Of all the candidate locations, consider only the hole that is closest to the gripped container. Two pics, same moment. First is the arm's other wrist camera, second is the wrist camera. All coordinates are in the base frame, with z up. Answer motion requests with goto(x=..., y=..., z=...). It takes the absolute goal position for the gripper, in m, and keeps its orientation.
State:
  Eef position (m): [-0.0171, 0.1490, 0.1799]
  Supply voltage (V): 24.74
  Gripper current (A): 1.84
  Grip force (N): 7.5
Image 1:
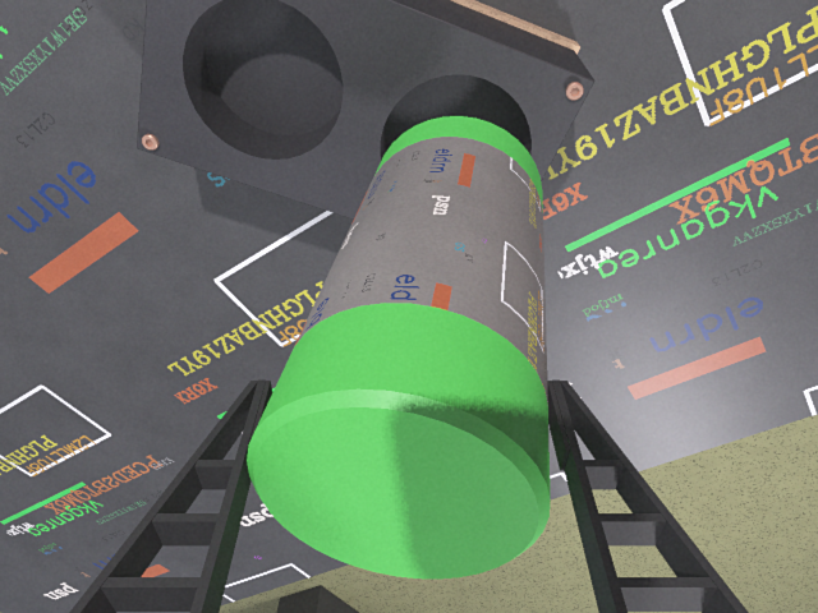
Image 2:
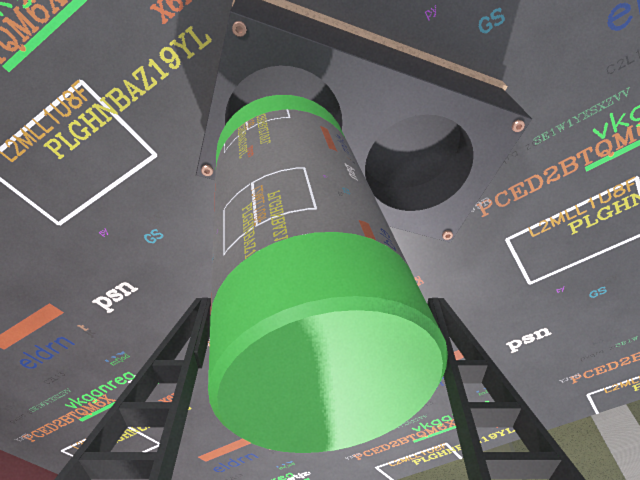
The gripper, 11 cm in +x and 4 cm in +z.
goto(x=0.0929, y=0.1490, z=0.2199)
